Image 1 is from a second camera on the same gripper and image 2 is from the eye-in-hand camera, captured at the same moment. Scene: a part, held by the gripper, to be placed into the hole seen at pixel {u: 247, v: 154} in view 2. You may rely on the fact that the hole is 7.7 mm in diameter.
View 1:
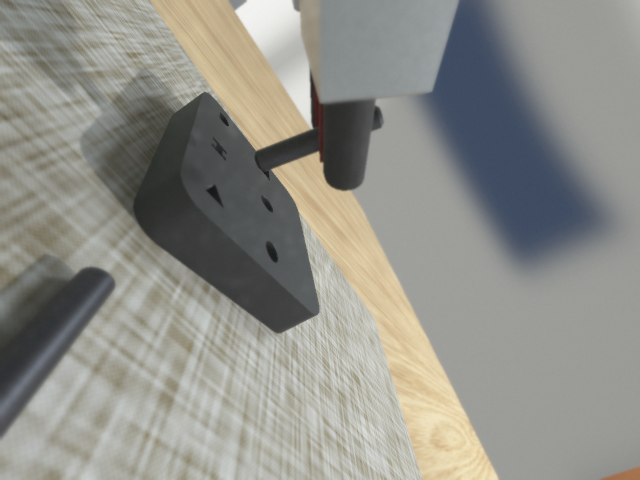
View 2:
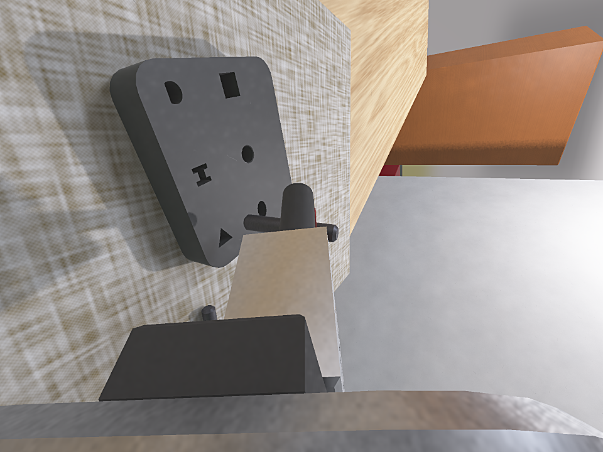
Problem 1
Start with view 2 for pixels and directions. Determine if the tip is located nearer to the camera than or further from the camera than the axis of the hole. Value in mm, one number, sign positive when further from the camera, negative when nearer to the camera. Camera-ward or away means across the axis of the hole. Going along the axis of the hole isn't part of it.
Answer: -14.5
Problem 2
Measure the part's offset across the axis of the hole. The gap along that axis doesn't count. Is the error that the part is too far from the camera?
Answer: No
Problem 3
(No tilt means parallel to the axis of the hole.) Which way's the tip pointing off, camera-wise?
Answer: Toward the camera.
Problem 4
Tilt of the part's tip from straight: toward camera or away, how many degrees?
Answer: Toward, 11°
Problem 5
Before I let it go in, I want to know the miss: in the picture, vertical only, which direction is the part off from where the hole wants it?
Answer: Down
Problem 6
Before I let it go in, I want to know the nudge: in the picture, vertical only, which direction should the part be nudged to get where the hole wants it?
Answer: Up
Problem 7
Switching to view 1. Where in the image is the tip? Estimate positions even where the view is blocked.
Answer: (257, 162)
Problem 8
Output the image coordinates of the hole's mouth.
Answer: (267, 203)
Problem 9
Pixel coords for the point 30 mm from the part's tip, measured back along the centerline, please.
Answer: (354, 125)
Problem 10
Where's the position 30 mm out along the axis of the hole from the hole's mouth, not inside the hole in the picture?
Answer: (332, 163)
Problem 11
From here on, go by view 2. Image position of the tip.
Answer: (246, 221)
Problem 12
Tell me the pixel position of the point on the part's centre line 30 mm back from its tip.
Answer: (317, 231)
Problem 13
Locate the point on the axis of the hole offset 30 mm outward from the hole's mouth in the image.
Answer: (303, 152)
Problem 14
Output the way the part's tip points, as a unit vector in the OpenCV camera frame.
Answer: [-0.94, -0.11, 0.32]
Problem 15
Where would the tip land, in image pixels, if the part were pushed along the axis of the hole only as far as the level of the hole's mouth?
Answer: (223, 218)
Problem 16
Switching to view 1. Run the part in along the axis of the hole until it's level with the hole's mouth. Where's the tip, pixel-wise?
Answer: (222, 185)
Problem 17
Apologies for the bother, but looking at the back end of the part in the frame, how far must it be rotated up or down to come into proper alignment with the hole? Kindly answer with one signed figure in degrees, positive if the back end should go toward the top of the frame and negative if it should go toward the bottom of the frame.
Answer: +11°
